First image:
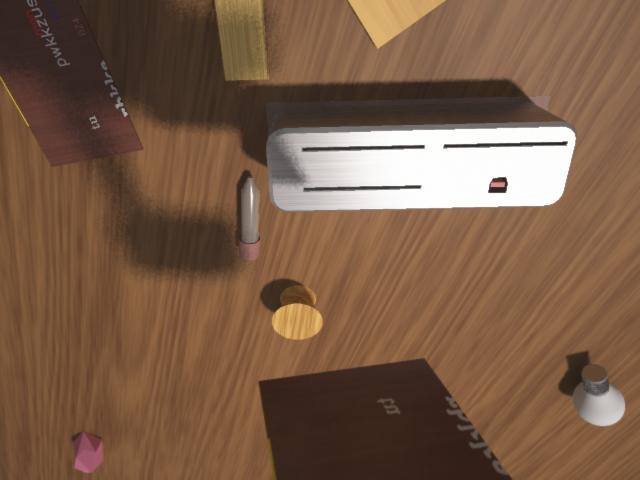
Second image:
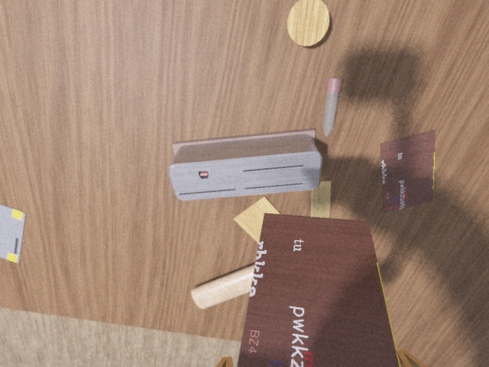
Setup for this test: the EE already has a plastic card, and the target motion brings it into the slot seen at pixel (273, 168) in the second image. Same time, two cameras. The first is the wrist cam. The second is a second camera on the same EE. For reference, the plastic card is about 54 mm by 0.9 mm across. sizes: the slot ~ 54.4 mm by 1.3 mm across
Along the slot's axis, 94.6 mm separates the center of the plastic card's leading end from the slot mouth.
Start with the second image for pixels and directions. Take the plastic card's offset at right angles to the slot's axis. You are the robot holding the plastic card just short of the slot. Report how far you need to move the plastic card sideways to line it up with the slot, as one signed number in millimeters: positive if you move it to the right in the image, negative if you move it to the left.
-18.1 mm
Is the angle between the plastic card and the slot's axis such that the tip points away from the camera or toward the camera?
toward
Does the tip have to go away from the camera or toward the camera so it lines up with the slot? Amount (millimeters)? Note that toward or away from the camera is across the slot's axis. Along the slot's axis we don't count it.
away, 19.5 mm
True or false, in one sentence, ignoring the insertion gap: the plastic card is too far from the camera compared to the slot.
False, it is not too far from the camera.
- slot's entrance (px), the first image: (362, 188)
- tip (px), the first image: (343, 369)
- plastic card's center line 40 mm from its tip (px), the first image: (387, 469)
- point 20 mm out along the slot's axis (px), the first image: (366, 205)
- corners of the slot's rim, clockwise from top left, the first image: (306, 188), (418, 185), (418, 188), (306, 190)
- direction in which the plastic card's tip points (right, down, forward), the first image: [-0.20, -0.35, 0.91]
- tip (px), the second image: (314, 217)
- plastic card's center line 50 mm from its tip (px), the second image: (315, 312)
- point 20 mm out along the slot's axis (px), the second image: (275, 180)
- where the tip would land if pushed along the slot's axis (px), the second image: (288, 143)
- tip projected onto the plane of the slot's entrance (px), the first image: (333, 232)
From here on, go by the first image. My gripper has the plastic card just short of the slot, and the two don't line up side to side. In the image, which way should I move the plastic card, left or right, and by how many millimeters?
Right, 16.9 mm
